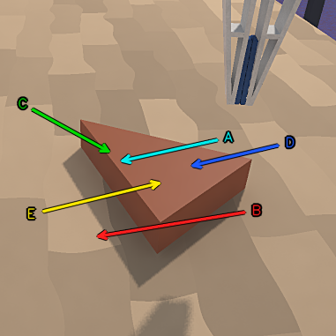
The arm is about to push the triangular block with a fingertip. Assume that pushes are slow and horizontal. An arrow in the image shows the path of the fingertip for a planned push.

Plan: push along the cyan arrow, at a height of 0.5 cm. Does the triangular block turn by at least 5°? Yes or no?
Yes
